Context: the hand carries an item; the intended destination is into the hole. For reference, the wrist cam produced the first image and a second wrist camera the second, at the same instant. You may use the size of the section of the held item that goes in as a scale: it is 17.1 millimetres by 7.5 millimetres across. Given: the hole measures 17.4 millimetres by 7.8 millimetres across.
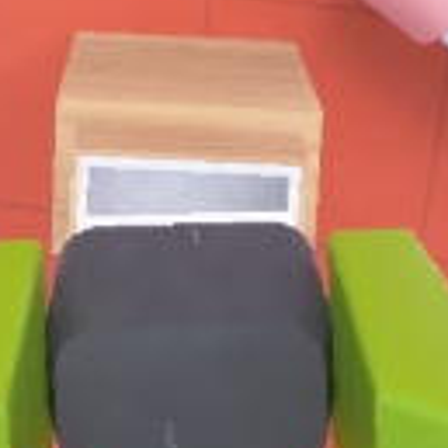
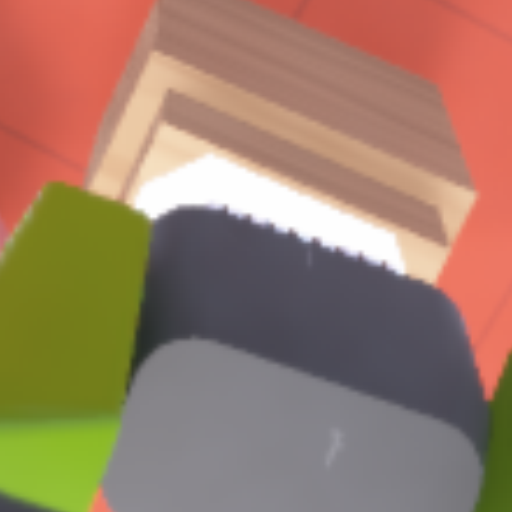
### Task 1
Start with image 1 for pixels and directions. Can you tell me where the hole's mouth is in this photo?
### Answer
(186, 214)
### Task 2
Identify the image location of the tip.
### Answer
(185, 257)
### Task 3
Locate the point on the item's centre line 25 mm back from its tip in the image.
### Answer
(190, 386)
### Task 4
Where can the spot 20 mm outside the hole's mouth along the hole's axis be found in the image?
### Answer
(190, 298)
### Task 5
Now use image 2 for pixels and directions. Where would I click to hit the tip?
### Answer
(283, 286)
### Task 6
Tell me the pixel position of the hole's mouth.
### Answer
(272, 259)
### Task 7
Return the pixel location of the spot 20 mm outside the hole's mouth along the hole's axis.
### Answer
(275, 375)
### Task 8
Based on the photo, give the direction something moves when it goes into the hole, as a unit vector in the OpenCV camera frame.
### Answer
[0.03, -0.14, 0.99]
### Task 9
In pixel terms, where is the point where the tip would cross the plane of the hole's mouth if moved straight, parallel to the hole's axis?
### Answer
(281, 245)
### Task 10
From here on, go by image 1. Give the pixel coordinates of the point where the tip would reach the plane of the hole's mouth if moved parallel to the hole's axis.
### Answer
(184, 226)
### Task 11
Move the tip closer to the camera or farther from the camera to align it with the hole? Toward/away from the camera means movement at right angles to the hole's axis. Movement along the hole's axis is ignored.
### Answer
Closer
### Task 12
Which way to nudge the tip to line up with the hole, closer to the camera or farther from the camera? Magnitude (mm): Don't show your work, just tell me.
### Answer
Closer, 1.1 mm
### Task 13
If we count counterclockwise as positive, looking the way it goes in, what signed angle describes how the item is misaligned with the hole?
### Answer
5°
